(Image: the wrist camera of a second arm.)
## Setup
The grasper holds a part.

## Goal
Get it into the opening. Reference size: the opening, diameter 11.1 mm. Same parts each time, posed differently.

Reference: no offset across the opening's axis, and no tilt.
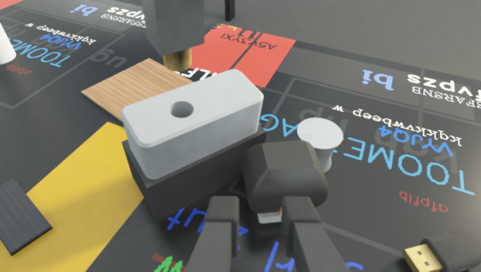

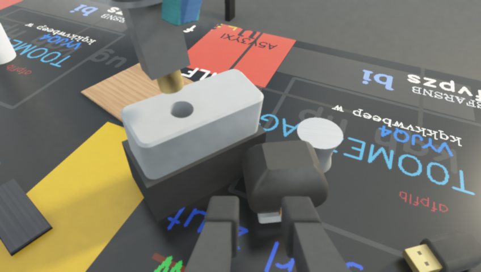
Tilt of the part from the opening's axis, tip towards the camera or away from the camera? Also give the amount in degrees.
10° towards

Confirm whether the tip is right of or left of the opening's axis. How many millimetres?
3.3 mm left
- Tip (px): (172, 87)
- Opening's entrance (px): (181, 109)

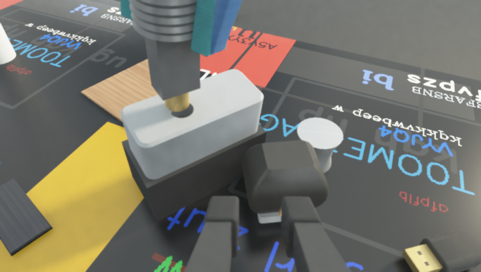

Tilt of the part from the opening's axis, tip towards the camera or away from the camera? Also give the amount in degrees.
3° towards

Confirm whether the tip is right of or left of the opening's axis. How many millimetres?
1.7 mm left
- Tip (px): (177, 104)
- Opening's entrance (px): (181, 109)

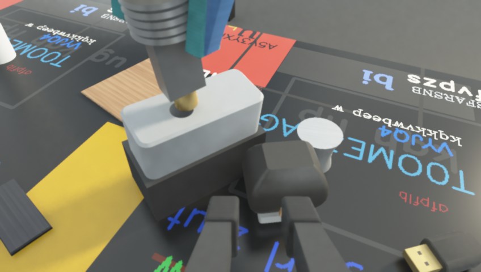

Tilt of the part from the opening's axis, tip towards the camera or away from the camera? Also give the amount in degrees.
2° towards

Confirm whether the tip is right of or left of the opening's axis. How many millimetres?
2.6 mm right
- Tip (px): (187, 103)
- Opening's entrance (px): (181, 109)

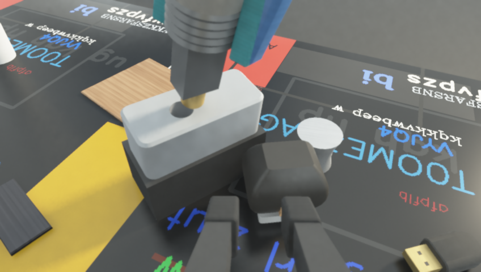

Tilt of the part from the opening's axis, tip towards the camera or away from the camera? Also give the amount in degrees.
6° away

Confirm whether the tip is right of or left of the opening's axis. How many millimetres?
5.1 mm right
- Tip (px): (192, 100)
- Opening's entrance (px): (181, 109)
